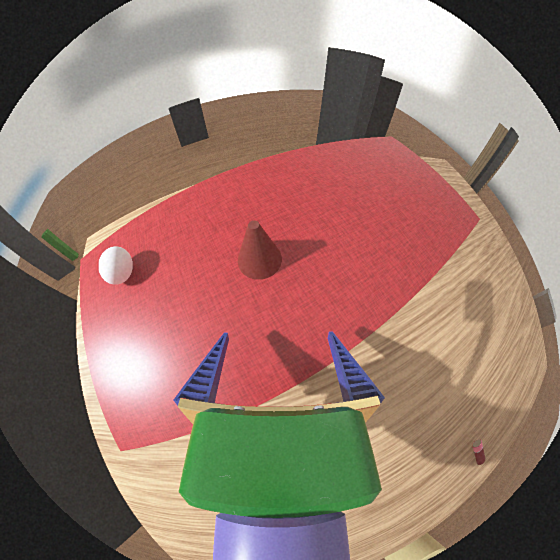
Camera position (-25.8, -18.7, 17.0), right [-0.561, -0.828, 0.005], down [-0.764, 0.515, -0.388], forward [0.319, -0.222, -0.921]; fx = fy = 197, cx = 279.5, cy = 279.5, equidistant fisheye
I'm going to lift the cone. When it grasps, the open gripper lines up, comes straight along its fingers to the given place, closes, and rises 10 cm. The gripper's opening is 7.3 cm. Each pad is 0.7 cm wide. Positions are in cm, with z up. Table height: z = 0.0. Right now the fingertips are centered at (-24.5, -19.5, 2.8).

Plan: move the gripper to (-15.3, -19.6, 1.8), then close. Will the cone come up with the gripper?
No
